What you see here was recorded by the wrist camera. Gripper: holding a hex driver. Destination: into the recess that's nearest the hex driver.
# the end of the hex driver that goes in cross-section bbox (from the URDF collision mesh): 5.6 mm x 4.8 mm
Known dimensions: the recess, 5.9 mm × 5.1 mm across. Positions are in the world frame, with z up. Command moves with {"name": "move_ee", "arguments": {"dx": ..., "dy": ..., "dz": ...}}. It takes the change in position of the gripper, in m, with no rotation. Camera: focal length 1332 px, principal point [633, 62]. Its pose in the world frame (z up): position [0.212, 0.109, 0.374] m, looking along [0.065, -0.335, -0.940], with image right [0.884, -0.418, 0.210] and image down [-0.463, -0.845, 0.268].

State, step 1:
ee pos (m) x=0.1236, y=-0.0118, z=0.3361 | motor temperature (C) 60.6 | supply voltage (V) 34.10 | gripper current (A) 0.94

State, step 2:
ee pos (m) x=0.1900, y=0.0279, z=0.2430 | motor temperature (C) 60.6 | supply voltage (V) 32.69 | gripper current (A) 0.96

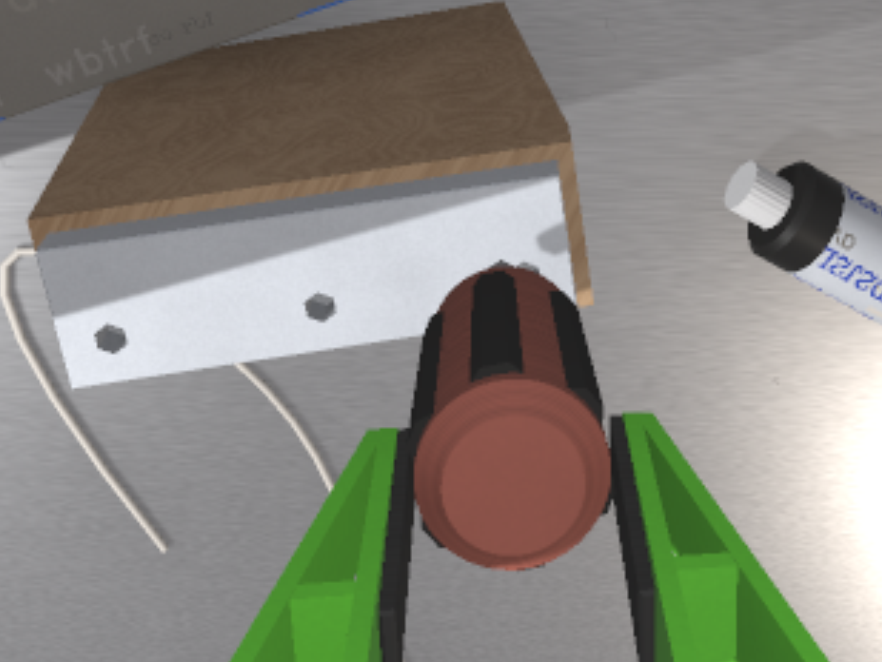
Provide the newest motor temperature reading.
60.6 C

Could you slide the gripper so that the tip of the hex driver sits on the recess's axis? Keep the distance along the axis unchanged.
{"name": "move_ee", "arguments": {"dx": 0.0020, "dy": -0.0053, "dz": 0.0004}}

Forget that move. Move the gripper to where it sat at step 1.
{"name": "move_ee", "arguments": {"dx": -0.0664, "dy": -0.0397, "dz": 0.0931}}
